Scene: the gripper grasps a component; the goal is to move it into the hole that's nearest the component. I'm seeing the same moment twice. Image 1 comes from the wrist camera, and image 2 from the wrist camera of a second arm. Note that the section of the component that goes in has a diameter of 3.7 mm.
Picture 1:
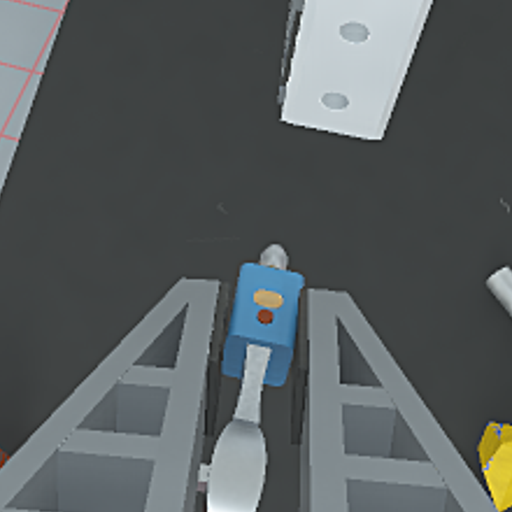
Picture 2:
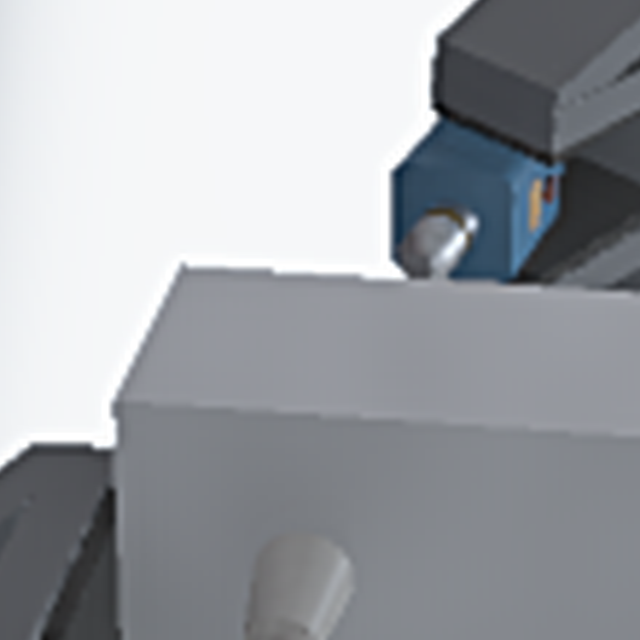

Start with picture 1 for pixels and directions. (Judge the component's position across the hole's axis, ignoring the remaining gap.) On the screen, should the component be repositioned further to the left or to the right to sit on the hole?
It should be repositioned further to the right.
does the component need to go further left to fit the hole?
no
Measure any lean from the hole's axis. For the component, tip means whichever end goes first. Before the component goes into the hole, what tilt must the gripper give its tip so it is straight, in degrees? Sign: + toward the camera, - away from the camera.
+11.5°
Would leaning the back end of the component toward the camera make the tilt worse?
Yes
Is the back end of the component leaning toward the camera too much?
Yes
